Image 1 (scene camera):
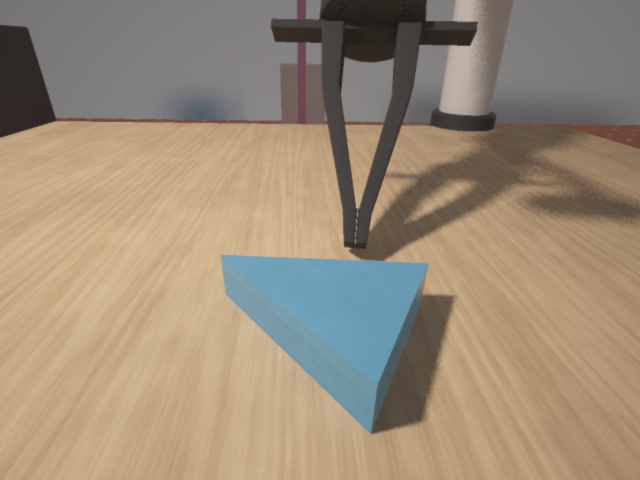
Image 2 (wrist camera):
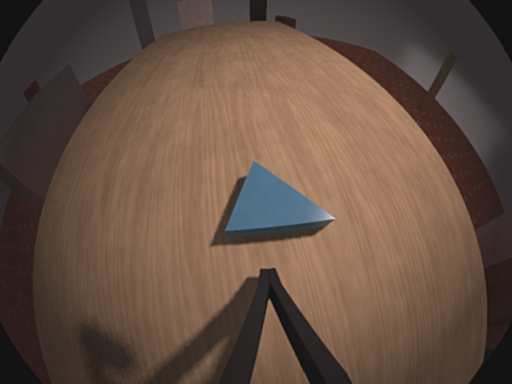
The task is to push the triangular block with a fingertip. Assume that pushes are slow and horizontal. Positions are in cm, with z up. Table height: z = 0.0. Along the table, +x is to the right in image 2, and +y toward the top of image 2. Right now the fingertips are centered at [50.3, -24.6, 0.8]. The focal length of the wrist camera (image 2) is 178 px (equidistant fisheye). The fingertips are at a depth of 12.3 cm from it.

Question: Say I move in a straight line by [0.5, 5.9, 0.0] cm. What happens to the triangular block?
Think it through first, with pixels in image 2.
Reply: The push goes from [267, 276] to [271, 206].
In image 2, it goes mostly up.
The center of mass is at [271, 206].
The push's line passes through the center of mass.
Pushing up, through the center of mass, slides it with almost no turn.
Answer: It slides along with almost no turn.

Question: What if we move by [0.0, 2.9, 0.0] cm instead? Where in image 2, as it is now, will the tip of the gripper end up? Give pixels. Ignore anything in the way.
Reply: [267, 240]
